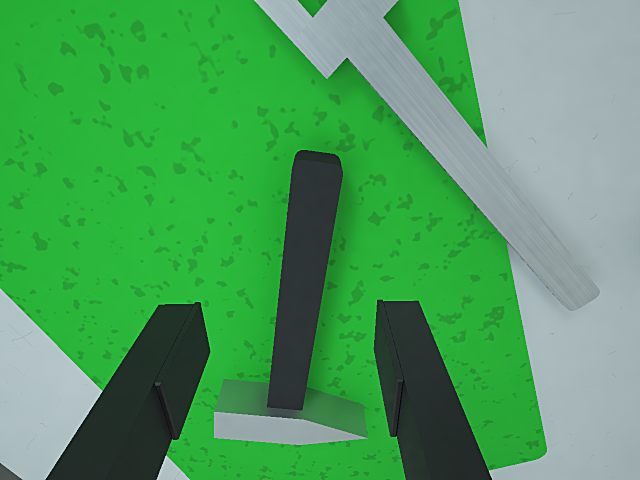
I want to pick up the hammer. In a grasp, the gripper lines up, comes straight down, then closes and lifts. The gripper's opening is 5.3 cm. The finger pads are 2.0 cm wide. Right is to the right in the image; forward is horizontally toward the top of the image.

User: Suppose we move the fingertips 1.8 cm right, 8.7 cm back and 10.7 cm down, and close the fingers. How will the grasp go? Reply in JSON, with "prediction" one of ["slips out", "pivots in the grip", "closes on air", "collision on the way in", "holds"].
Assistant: {"prediction": "collision on the way in"}

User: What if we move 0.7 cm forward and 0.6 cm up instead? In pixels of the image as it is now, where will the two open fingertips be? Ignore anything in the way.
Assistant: [196, 321] and [379, 319]

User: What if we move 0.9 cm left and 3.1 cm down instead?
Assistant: [206, 273] and [341, 271]

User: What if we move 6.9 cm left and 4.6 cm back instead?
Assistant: [38, 424] and [181, 422]

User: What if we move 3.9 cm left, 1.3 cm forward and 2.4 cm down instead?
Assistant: [109, 254] and [258, 252]

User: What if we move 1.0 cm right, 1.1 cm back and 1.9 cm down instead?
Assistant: [250, 316] and [391, 314]

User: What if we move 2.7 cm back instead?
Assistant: [217, 387] and [369, 385]

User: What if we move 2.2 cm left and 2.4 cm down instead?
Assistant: [165, 283] and [307, 281]
